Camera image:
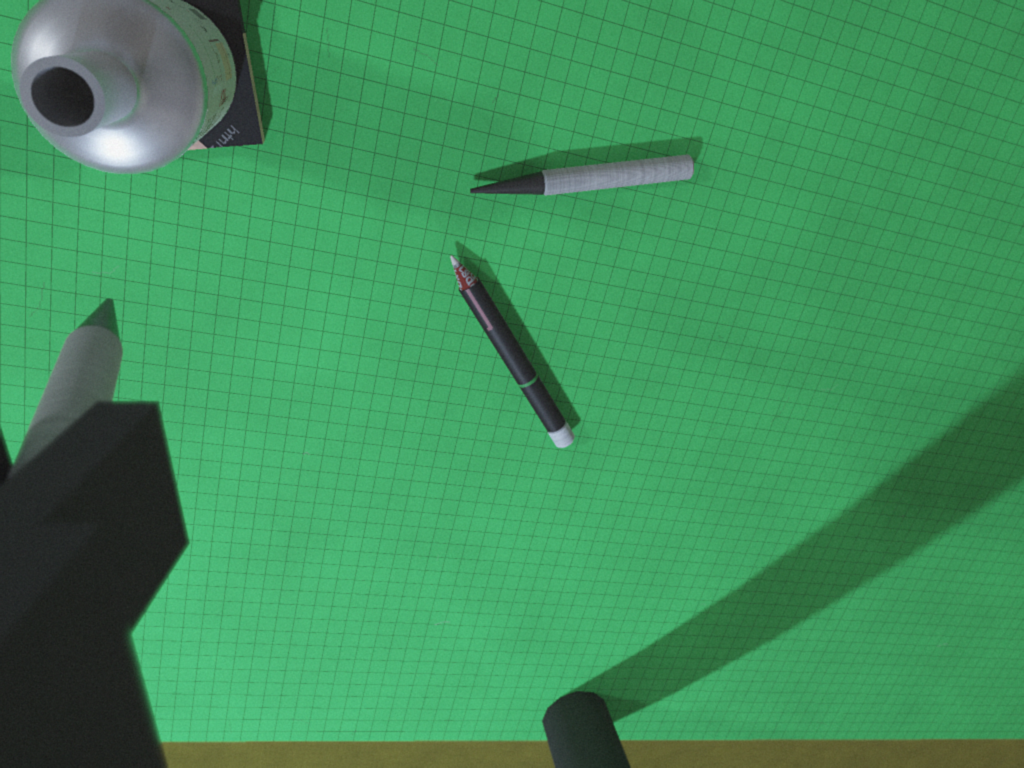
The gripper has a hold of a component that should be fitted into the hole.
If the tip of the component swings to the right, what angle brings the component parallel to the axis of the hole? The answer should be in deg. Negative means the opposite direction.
+8.2
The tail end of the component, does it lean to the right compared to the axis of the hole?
Yes
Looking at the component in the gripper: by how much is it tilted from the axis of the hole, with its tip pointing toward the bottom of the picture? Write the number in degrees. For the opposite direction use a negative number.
+0.2
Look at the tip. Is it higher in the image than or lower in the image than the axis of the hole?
Lower
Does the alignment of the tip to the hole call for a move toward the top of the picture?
Yes
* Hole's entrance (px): (63, 97)
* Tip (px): (109, 301)
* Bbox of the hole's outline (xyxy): [30, 66, 94, 127]
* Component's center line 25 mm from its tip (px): (97, 339)
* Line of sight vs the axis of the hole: 16.9°
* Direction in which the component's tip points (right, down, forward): [-0.36, -0.39, 0.85]
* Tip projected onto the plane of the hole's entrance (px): (117, 291)
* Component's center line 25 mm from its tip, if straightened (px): (77, 341)
